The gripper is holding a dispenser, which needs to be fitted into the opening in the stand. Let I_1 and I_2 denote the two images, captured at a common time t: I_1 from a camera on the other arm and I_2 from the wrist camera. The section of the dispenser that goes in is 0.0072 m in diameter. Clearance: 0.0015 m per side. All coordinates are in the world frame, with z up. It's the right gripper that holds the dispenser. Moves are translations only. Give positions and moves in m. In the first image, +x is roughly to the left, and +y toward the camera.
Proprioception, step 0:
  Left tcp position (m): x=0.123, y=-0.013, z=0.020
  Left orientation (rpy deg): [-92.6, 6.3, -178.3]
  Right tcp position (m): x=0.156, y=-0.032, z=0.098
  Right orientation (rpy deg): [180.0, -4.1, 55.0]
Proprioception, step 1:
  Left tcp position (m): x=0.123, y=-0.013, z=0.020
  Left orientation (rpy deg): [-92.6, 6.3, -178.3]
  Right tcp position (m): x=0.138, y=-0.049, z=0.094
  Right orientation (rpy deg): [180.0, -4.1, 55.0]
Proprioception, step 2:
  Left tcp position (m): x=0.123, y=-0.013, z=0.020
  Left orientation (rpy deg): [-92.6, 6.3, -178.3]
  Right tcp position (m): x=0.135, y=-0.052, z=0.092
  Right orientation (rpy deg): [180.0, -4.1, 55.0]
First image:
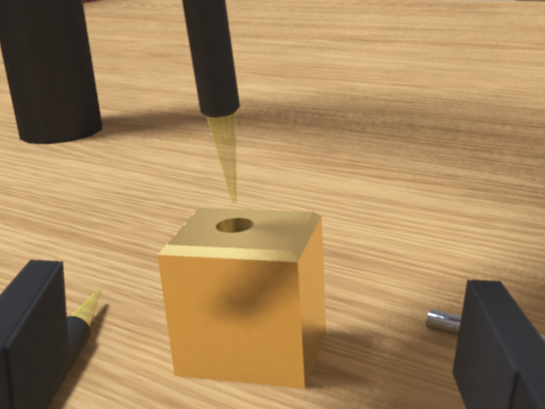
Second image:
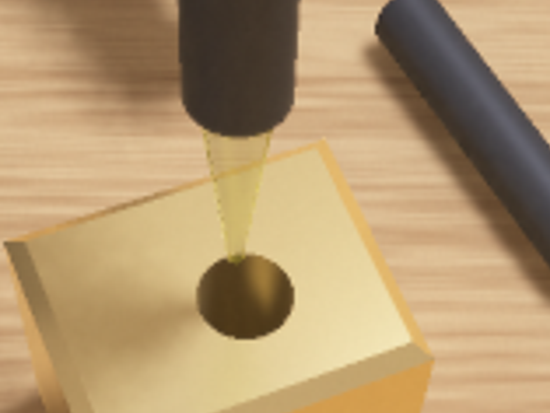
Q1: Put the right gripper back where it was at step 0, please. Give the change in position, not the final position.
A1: x=0.021, y=0.020, z=0.006
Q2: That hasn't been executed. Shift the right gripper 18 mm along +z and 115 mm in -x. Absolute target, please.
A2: x=0.020, y=-0.052, z=0.110
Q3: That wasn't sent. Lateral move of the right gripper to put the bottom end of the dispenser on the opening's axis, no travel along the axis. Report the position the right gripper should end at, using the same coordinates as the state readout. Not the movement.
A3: x=0.136, y=-0.053, z=0.092
